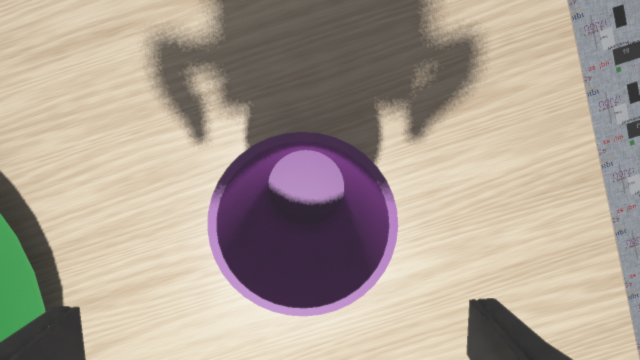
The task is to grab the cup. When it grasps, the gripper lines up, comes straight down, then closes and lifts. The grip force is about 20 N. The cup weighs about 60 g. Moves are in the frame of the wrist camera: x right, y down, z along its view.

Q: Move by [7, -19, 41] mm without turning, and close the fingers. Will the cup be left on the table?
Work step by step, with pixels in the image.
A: Open fingertips: [168, 239] and [445, 235]
Their height above the table: 97 mm
Way in: clear.
Between the pads: nothing. They close 10 mm short of it.
Answer: Yes.

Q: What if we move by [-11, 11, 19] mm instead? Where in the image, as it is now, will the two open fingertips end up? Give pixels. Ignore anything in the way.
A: [84, 346] and [411, 339]
